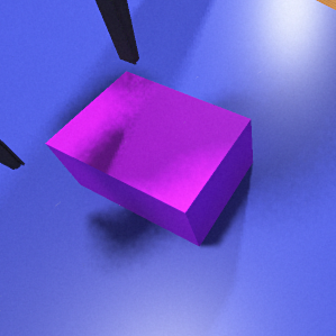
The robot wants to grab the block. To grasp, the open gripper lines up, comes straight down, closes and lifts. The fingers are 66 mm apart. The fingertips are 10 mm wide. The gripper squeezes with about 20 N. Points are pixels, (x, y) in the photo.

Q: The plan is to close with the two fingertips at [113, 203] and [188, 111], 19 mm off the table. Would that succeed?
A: Yes
